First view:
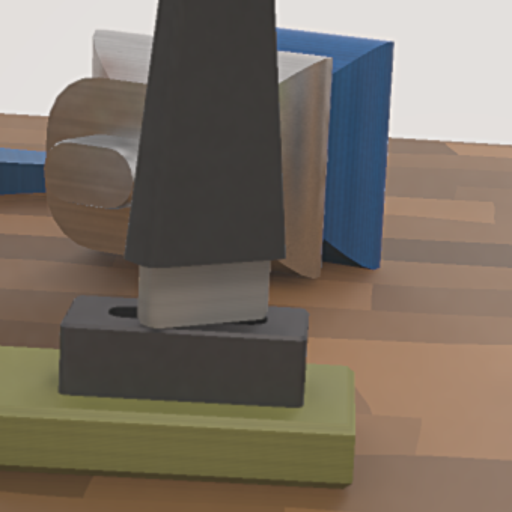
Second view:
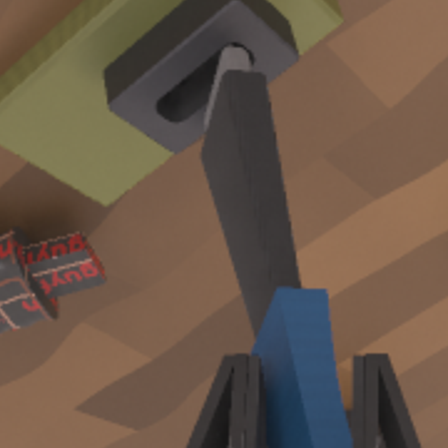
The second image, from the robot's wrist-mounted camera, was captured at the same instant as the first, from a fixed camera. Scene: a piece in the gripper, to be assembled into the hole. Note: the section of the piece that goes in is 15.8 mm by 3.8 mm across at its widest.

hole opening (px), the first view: (188, 315)
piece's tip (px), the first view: (203, 320)
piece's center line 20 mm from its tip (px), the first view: (211, 143)
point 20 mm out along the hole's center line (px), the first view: (195, 140)
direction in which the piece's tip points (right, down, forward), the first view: [-0.07, 0.97, 0.25]
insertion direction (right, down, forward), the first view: [-0.07, 0.97, 0.25]
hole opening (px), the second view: (204, 84)
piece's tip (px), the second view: (224, 86)
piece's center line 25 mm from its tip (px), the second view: (252, 207)
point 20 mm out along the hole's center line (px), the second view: (225, 179)
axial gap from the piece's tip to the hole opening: 0.2 mm
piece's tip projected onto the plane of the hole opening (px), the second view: (224, 86)
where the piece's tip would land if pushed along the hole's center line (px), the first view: (203, 321)
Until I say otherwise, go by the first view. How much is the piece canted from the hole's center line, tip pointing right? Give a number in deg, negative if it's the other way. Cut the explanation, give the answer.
0
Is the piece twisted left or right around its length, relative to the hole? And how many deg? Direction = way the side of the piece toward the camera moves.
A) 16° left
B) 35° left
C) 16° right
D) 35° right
D
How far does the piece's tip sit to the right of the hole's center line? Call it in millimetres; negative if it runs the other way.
1.7
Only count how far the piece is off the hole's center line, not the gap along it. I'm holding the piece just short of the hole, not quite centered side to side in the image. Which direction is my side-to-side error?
Rightward.
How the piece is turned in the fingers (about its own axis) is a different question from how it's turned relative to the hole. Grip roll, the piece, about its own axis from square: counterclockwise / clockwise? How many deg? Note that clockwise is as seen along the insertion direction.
19° clockwise
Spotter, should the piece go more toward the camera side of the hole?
No
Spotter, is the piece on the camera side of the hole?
Yes
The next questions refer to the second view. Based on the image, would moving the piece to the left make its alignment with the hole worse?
No
